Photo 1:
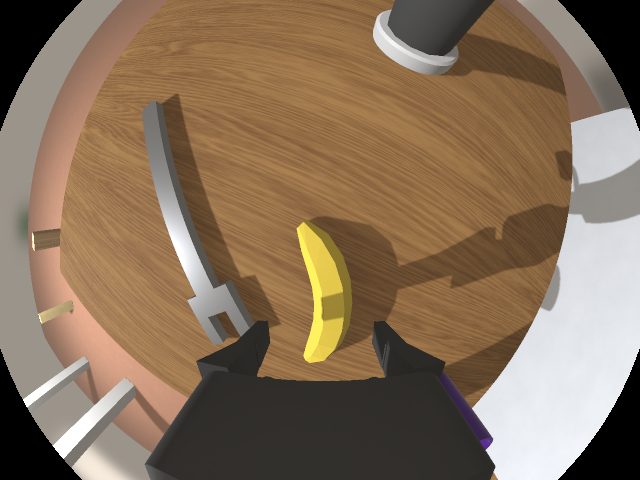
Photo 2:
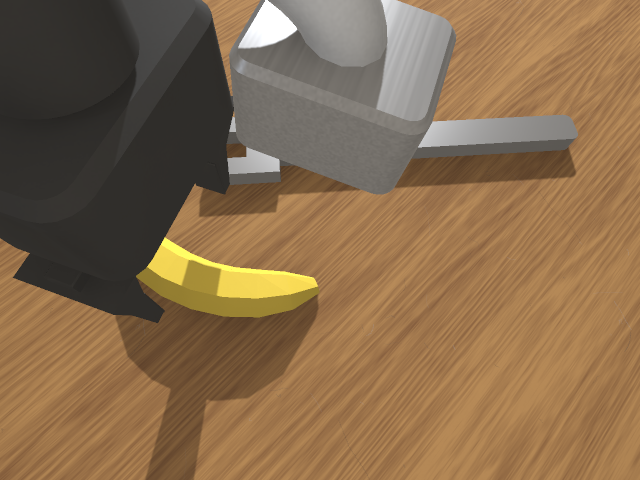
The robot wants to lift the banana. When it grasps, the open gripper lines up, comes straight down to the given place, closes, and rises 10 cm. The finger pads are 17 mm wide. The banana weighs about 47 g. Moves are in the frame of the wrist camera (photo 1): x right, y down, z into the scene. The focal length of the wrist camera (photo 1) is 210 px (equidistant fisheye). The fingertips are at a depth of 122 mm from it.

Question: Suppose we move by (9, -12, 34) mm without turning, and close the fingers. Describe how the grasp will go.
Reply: It's held firmly, and lifts cleanly.

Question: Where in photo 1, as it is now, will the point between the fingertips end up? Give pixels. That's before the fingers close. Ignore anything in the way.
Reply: (332, 300)

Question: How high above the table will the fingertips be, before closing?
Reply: 8 mm
